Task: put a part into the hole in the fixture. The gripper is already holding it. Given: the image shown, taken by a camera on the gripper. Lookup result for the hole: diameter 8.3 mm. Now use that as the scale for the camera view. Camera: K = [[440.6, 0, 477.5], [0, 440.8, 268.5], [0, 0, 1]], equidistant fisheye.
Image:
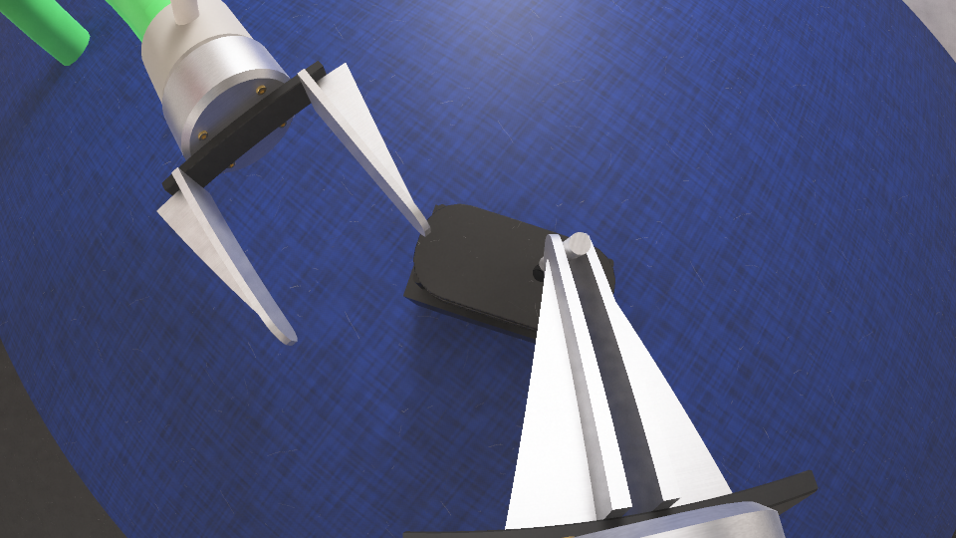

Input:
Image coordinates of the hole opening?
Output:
(541, 272)
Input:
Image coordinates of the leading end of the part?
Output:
(546, 263)
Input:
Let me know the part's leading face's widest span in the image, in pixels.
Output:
16
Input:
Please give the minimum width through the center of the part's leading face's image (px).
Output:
15
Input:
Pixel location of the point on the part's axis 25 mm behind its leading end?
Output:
(558, 256)
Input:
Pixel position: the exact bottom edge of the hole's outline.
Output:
(541, 281)
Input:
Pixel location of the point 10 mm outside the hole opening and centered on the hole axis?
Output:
(545, 269)
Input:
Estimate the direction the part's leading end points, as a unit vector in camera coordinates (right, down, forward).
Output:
[-0.01, 0.09, 1.00]
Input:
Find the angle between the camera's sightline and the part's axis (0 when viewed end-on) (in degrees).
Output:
11
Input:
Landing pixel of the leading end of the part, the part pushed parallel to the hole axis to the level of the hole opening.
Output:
(541, 269)
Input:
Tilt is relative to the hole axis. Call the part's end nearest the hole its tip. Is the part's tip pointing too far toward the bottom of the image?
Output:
No
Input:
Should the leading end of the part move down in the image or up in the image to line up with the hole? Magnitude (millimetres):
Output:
1.5 mm down
